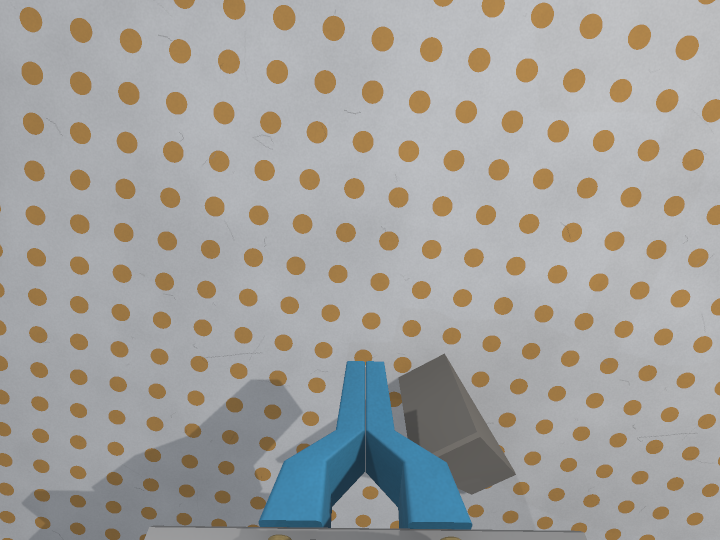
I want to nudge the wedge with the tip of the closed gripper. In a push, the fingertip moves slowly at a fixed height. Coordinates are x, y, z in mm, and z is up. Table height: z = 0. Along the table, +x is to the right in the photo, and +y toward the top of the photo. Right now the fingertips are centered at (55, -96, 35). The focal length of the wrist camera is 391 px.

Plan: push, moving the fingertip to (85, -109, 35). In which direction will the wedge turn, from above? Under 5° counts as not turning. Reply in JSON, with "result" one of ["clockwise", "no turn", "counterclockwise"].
{"result": "clockwise"}

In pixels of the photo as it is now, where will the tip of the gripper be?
(454, 418)

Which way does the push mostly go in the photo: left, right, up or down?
right

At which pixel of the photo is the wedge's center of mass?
(456, 434)
